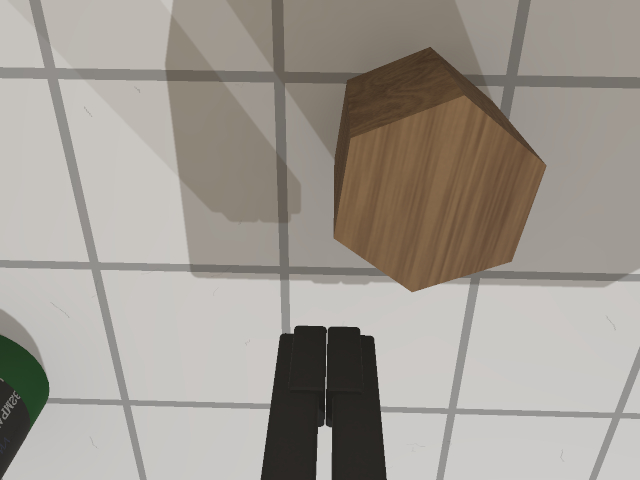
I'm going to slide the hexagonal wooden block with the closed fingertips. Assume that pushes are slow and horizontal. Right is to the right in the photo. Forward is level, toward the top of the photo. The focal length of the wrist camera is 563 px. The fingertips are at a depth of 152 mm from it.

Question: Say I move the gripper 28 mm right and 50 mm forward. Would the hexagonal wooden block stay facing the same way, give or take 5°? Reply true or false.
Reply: false

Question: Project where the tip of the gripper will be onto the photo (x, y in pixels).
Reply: (452, 173)

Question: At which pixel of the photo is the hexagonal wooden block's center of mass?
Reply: (421, 162)

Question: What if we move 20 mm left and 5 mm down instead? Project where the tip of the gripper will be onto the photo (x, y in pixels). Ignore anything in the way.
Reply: (255, 331)

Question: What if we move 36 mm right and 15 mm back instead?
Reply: (453, 388)
